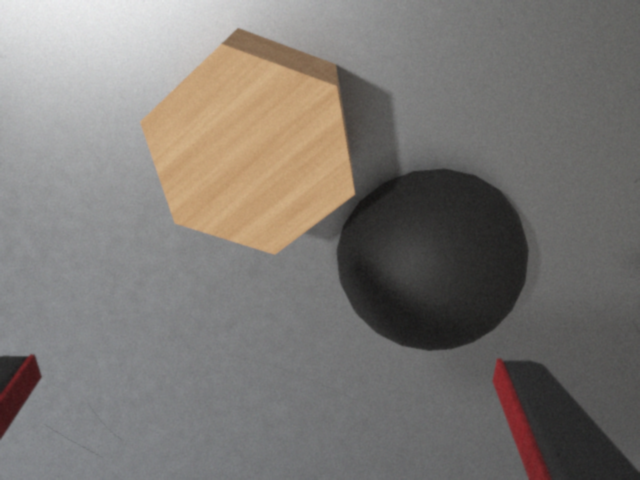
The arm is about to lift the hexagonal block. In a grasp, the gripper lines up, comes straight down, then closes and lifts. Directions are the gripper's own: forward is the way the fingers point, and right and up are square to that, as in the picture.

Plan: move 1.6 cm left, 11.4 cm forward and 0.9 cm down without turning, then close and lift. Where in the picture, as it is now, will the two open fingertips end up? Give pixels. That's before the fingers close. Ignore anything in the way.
[150, 168] and [361, 169]

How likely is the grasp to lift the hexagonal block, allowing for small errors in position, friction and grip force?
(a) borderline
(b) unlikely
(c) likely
a
